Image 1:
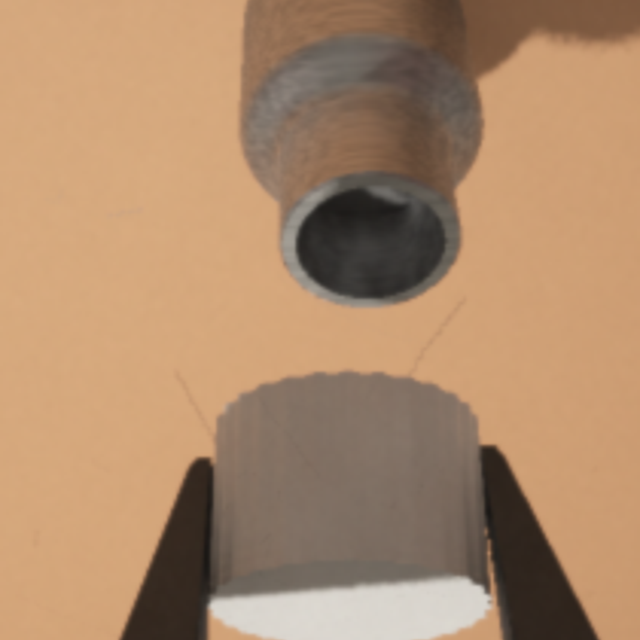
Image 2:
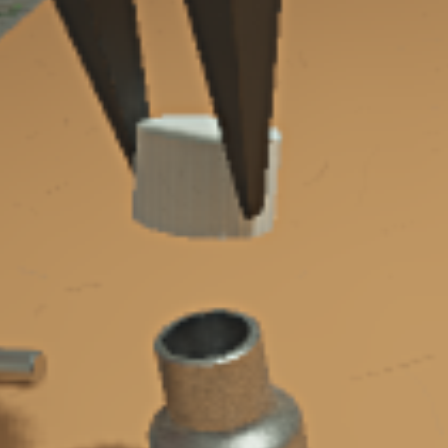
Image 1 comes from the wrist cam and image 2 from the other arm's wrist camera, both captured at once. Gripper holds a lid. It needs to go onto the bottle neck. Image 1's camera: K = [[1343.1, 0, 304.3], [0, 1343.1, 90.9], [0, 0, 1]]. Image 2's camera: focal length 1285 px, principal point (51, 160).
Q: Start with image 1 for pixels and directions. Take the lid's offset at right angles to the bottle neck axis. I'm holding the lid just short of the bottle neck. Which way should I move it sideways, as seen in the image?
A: Right.
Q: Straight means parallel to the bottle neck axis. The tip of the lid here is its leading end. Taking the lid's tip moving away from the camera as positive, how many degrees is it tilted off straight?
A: -17°
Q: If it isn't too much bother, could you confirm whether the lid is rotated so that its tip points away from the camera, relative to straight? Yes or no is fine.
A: No
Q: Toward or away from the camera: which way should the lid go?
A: Toward the camera
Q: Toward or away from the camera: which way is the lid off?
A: Away from the camera
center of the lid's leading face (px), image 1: (346, 428)
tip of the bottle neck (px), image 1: (370, 244)
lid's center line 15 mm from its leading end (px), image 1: (348, 570)
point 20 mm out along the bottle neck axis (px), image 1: (380, 366)
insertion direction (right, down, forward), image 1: [-0.01, -0.58, 0.81]
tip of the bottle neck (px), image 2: (206, 335)
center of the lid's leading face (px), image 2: (202, 220)
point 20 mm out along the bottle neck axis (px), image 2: (189, 250)
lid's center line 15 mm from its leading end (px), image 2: (207, 147)
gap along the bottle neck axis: 27.4 mm
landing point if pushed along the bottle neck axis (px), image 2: (224, 337)
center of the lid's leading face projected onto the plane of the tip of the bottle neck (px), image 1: (338, 254)
